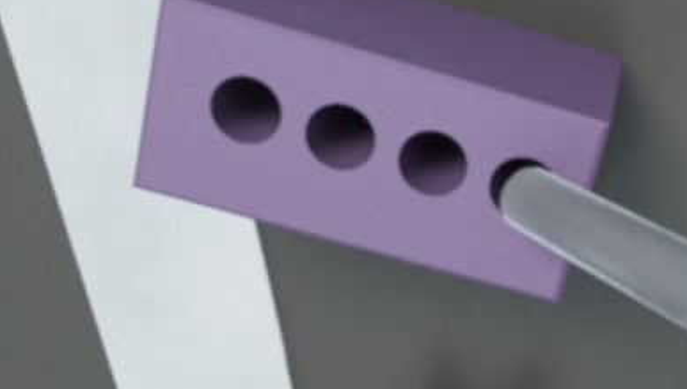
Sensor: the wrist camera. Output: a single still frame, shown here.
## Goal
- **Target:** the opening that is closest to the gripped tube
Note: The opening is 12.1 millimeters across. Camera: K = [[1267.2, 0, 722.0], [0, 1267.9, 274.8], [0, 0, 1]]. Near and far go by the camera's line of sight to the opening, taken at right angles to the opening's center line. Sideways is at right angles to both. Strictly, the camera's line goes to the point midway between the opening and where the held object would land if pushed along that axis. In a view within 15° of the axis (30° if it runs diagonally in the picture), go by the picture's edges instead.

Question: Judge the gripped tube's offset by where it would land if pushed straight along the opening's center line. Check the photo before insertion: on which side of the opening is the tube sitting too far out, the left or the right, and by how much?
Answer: The right, 1.2 mm
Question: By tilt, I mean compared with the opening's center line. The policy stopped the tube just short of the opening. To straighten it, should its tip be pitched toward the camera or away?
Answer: Its tip should be pitched toward the camera.
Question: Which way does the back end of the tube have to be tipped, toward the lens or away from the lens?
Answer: Away from the lens
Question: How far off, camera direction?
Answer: 0.6 mm too close to the camera.
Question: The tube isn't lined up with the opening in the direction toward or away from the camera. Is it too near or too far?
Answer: Too near
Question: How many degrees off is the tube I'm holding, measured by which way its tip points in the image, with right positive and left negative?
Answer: -31°
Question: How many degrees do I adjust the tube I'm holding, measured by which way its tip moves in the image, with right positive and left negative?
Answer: 31°
